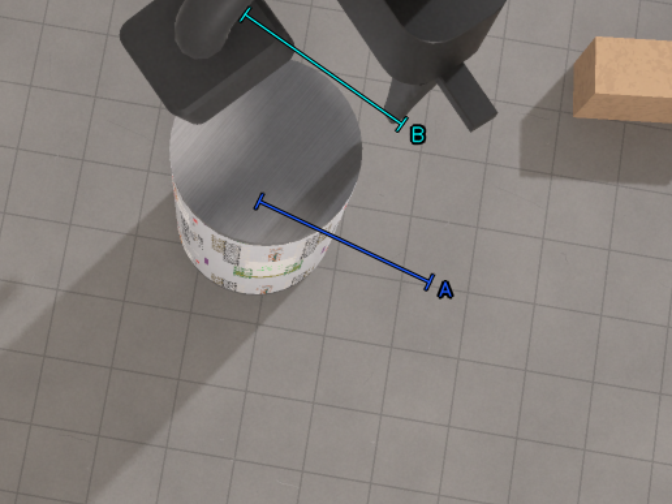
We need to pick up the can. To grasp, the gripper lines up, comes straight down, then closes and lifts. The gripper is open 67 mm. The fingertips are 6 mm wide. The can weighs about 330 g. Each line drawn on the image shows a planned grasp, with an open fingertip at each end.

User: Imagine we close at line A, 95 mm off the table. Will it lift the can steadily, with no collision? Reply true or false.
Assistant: false
